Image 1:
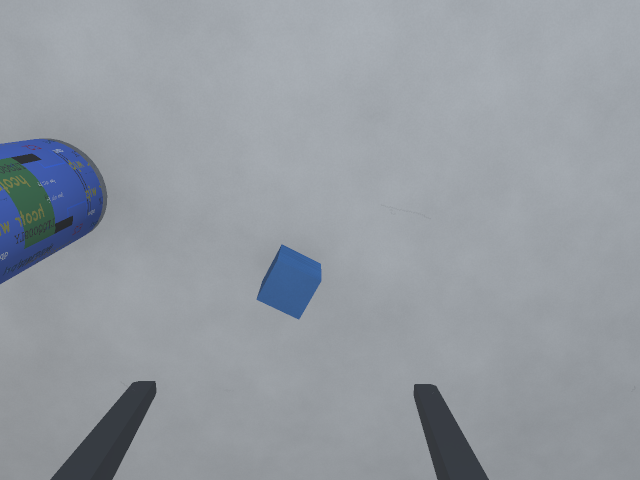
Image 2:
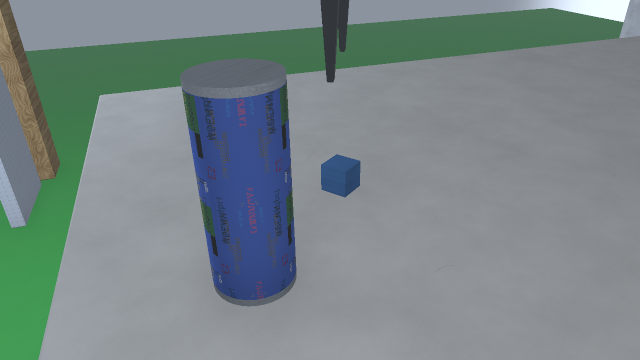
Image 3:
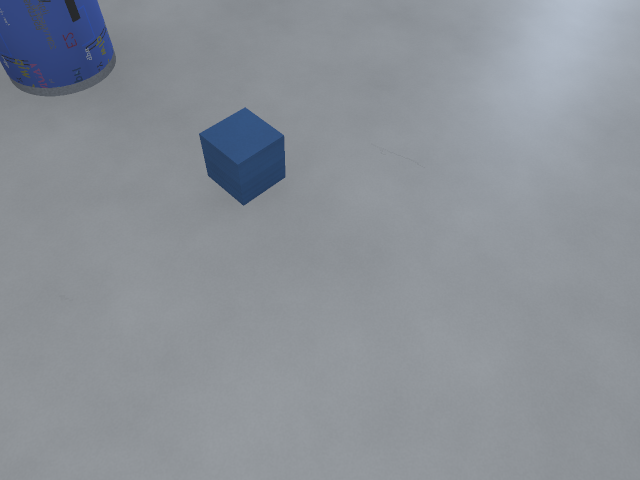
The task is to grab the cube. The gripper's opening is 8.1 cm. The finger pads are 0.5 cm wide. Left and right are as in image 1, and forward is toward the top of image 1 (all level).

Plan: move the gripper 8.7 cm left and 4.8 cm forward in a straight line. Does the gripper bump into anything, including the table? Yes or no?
Yes
